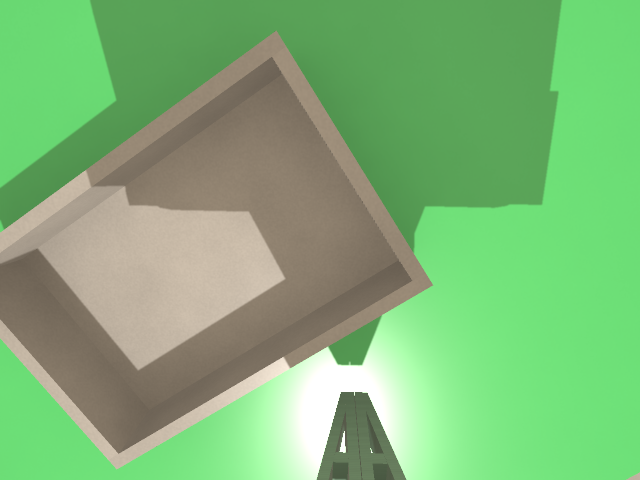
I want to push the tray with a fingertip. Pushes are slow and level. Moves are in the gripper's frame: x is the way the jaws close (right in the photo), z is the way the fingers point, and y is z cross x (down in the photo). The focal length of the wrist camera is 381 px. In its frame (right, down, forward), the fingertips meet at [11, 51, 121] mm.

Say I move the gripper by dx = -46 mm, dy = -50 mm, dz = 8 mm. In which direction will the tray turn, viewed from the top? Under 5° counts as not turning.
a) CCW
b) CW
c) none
a
